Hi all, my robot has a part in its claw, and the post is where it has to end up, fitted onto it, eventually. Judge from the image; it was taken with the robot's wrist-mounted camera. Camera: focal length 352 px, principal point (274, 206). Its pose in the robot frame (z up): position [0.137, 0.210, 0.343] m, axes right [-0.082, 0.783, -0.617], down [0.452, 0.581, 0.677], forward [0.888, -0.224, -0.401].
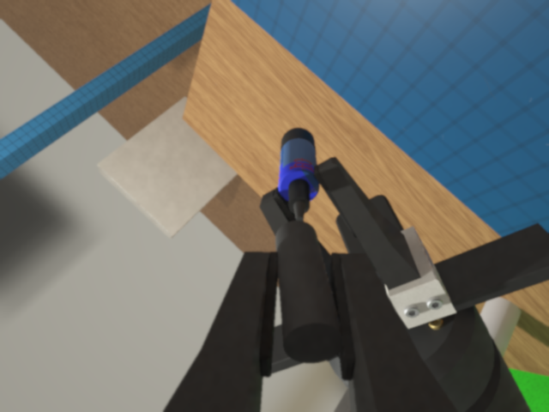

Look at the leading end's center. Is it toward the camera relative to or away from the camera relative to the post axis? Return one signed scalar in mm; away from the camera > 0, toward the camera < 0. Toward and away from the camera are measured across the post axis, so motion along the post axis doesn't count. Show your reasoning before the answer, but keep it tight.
Leading end at (296, 237), post at (299, 219)
Gap along the axis ≈ 9.1 mm
Pushed straight on, it lands at (295, 217)
Its miss has a component of 2.0 px toward the camera
Scale that way ≈ 2.77 px/mm
Offset = 2.0 / 2.77 = 0.7 mm
=> -0.7
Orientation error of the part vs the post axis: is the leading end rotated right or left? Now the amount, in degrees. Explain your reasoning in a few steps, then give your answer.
Leading end at (296, 237)
30 mm back along its center line: (310, 326)
If it were straight, that would be at (297, 332)
The difference has a component of 13.6 px right
At about 5.07 px/mm, that's 13.6 / 5.07 = 2.7 mm
Its back end leans asin(2.7 / 30) = 5° that way, so its leading end points left
=> Left, 5 degrees
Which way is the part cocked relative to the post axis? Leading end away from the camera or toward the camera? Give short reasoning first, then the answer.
If it were straight, the part would be seen about 39° from end-on
It's seen about 36° from end-on
Its back end leans 39 - 36 = 3° toward the camera, so its leading end points away from the camera
=> Away
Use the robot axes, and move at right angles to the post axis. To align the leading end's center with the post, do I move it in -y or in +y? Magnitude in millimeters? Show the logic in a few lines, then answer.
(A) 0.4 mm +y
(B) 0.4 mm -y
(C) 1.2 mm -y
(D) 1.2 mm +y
Move right ≈ 1.2 mm, along [-0.15, 0.79, -0.60]
Move away from the camera ≈ 0.7 mm, along [0.86, 0.40, 0.31]
y: 1.2 × 0.79 + 0.7 × 0.4 = 1.2 mm
=> D
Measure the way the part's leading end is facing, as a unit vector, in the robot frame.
[0.54, -0.52, -0.66]
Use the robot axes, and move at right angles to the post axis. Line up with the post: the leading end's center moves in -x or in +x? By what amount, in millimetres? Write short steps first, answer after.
Move right ≈ 1.2 mm, along [-0.15, 0.79, -0.60]
Move away from the camera ≈ 0.7 mm, along [0.86, 0.40, 0.31]
x: 1.2 × -0.15 + 0.7 × 0.86 = 0.4 mm
=> +x, 0.4 mm
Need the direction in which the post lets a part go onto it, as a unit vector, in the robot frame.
[0.48, -0.47, -0.74]
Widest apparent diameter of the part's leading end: 42 px
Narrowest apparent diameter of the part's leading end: 34 px
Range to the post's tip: 10.3 cm
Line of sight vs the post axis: 36 degrees
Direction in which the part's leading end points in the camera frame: [-0.04, -0.50, 0.86]
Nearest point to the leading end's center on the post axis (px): (300, 239)
